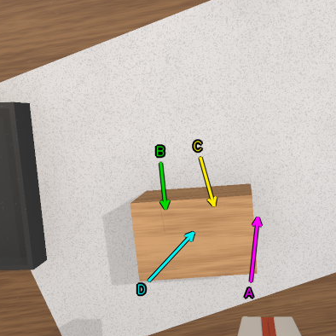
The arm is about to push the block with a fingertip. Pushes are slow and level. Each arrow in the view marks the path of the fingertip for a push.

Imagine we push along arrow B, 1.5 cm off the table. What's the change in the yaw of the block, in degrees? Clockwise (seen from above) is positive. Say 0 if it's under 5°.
-12

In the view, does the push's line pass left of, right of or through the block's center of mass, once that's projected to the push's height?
Left of it

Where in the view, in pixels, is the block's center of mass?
[198, 229]

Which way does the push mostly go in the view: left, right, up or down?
down

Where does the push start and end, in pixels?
From [160, 163] to [165, 208]
